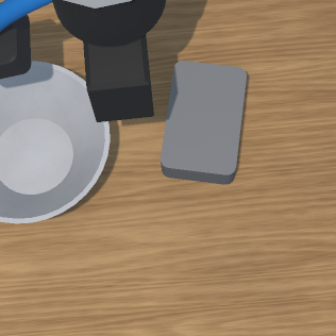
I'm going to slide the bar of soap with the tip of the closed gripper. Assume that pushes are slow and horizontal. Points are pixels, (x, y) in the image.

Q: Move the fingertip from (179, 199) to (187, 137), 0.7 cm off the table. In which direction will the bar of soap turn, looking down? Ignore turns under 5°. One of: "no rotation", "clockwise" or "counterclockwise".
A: clockwise
